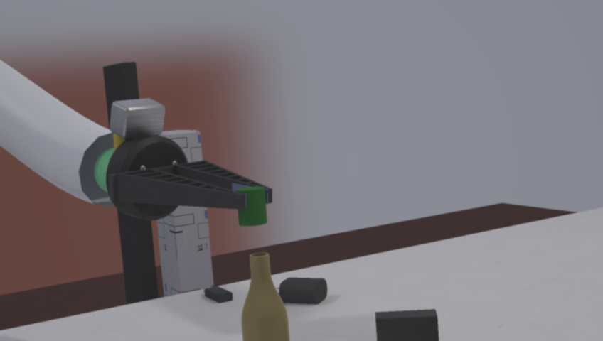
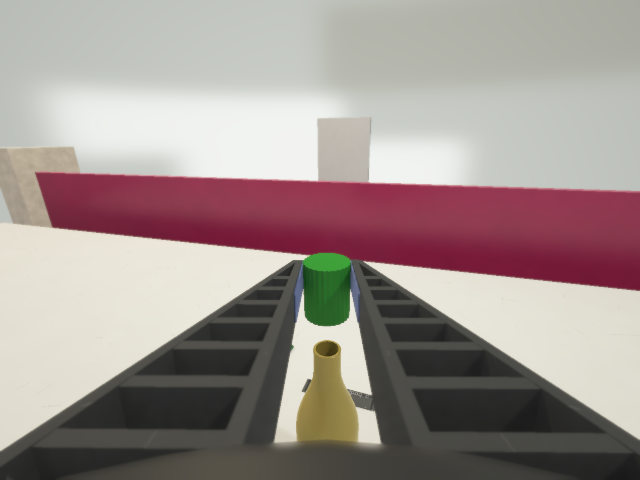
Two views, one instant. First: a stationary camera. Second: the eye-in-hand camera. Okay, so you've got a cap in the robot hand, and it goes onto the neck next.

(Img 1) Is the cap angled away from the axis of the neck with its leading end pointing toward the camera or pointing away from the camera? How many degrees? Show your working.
If it were straight, the cap would be seen about 81° from end-on
It's seen about 81° from end-on
Its top leans 81 - 81 = 0°
So: 0°

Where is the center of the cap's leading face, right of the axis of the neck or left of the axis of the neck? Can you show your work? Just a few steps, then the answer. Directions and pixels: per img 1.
Leading end at (253, 223), neck at (259, 254)
Gap along the axis ≈ 24.1 mm
Pushed straight on, it lands at (255, 254)
Its miss has a component of 3.6 px left
Scale that way ≈ 1.29 px/mm
Offset = 3.6 / 1.29 = 2.8 mm
So: left

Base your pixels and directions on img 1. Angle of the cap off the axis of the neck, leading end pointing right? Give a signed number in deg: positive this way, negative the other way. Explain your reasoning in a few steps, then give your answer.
Leading end at (253, 223)
20 mm back along its center line: (251, 198)
If it were straight, that would be at (251, 198)
The difference has a component of 0.0 px left
At about 1.3 px/mm, that's 0.0 / 1.3 = 0.0 mm
Its top leans asin(0.0 / 20) = 0° that way
So: 0

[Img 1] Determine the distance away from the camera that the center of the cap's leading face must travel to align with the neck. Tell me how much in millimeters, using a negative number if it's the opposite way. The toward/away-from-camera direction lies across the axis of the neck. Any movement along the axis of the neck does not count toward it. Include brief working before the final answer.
Img 1: leading end at (253, 223), neck at (259, 254)
Img 2: leading end at (326, 313), neck at (327, 348)
Let g be the gap along the axis, d the offset away from img 1's camera, and s the offset to the right in img 1
s ≈ -2.8 mm
In img 1 it looks 24.2 mm out along the axis: 0.98 g + 0.2 d = 24.2
In img 2 it looks -0.1 mm across the axis (right is positive): -0.67 d - 0.75 s = -0.1
Solving: g = 24.0 mm, d = 3.3 mm
So: -3.3

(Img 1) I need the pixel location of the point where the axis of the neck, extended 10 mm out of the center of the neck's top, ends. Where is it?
(258, 242)

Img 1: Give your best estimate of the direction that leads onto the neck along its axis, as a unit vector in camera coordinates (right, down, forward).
[0.08, 0.99, 0.10]

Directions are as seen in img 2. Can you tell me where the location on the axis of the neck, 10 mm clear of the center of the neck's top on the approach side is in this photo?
(327, 332)

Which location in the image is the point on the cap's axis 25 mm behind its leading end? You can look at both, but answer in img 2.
(326, 266)

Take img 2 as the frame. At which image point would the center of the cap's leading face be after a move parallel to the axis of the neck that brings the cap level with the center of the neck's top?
(327, 353)
